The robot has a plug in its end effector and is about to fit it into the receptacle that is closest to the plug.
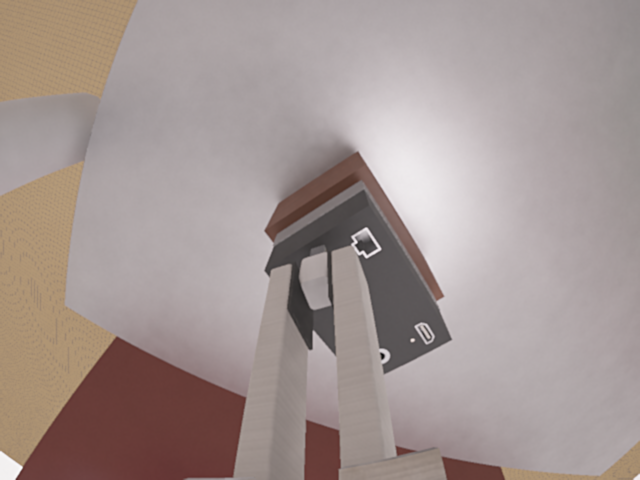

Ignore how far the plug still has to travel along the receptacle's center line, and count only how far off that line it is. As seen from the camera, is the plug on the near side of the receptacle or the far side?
far
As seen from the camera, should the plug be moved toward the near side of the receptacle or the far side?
near
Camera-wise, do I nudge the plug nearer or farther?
nearer
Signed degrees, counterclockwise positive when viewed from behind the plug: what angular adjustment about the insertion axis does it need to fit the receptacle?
+15
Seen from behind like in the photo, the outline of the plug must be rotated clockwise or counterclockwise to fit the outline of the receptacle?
counterclockwise
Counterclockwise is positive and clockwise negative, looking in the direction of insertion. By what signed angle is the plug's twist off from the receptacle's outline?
-15°
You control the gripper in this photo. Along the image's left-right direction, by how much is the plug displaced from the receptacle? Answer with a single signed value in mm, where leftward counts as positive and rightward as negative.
+21.7 mm
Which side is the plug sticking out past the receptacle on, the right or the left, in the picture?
left
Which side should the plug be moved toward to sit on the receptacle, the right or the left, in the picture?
right
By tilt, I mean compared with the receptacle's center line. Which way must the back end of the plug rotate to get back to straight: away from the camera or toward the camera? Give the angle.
Away from the camera, 2°
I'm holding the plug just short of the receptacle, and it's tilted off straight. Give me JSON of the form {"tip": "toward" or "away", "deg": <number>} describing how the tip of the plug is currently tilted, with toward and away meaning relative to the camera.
{"tip": "away", "deg": 2}
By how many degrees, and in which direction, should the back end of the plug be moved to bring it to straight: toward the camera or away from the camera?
2°, away from the camera
